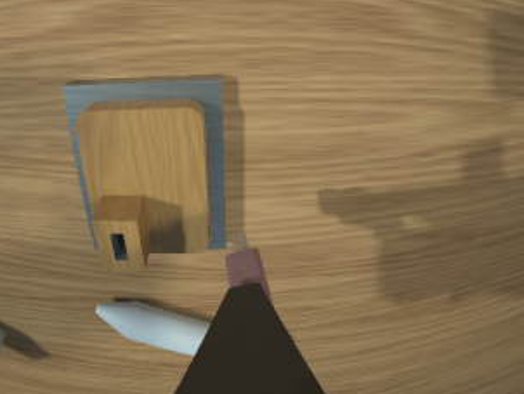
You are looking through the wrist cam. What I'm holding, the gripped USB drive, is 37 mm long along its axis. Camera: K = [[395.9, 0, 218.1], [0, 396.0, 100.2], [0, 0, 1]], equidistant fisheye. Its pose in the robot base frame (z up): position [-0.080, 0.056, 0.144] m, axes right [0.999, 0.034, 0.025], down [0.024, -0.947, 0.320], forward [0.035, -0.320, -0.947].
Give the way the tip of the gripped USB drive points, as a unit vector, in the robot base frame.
[-0.05, 0.00, -1.00]

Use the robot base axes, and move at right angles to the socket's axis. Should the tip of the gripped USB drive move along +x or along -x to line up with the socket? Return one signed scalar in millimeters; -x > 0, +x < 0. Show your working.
Move right ≈ -41.3 mm, along [1.00, -0.10, 0.00]
Move farther from the camera ≈ 14.0 mm, along [-0.10, -1.00, 0.00]
x: -41.3 × 1.0 + 14.0 × -0.1 = -42.7 mm
So: 42.7

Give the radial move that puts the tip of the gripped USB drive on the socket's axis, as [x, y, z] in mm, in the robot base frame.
[-42.5, -10.0, 0.0]

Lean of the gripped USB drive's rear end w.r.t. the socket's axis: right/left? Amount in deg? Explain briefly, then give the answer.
Tip at [241, 245]
10 mm back along its center line: [245, 266]
If it were straight, that would be at [244, 266]
The difference has a component of 1.7 px right
At about 3.26 px/mm, that's 1.7 / 3.26 = 0.5 mm
Its rear end leans asin(0.5 / 10) = 3° that way, so its tip points left
So: 3 deg right

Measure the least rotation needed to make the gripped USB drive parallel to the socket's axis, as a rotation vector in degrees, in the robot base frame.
[0, -3, 0]

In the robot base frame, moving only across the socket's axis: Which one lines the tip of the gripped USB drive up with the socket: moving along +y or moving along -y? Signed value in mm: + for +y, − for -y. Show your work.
Move right ≈ -41.3 mm, along [1.00, -0.10, 0.00]
Move farther from the camera ≈ 14.0 mm, along [-0.10, -1.00, 0.00]
y: -41.3 × -0.1 + 14.0 × -1.0 = -9.9 mm
So: -9.9

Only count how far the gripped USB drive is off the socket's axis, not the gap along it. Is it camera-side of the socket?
Yes.

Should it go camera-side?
No.

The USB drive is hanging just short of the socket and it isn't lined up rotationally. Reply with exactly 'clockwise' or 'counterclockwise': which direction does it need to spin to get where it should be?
clockwise

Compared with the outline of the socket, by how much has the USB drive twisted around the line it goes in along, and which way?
Anticlockwise, 13°.

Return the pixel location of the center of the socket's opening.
[119, 247]

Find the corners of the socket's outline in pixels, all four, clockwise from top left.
[109, 233], [123, 233], [128, 260], [115, 259]

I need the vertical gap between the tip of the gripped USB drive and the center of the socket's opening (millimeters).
8.9

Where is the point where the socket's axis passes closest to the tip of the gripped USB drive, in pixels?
[114, 263]
